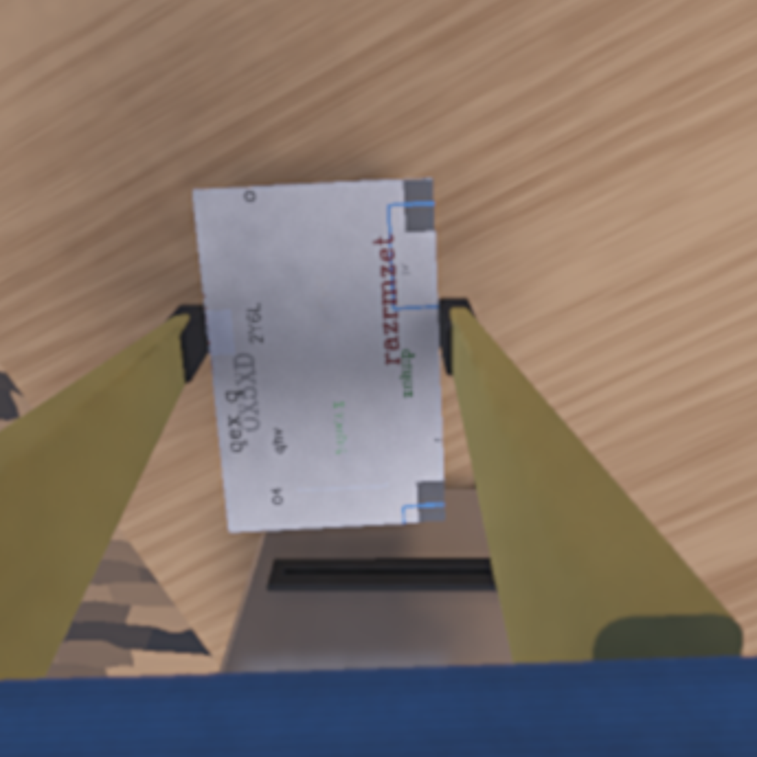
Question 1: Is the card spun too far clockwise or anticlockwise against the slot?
anticlockwise
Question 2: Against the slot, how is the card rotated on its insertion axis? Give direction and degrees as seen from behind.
Anticlockwise 2.4°
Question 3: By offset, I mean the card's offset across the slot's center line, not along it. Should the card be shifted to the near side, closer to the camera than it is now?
No
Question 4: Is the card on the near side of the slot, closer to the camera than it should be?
Yes
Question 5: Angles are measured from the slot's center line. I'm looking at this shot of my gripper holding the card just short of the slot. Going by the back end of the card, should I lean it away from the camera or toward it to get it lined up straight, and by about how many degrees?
Toward the camera, 3.0°
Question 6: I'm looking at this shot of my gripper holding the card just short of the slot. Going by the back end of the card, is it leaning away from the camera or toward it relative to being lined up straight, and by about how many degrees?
Away from the camera, 3.0°
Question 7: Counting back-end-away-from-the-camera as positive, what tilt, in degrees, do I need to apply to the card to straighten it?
-3.0 degrees
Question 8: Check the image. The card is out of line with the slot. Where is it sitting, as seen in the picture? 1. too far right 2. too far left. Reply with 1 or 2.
2
